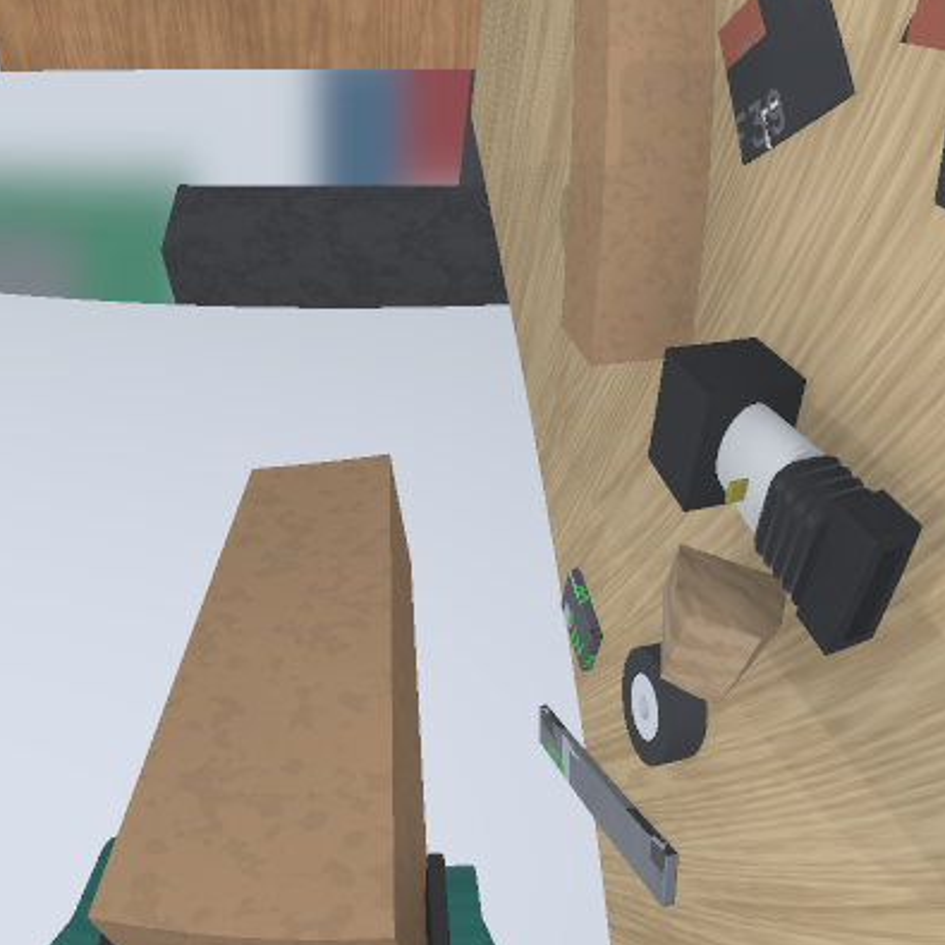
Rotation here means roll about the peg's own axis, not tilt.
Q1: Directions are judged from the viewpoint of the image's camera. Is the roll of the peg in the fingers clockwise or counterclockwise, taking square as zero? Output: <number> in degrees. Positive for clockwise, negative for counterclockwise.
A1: -9
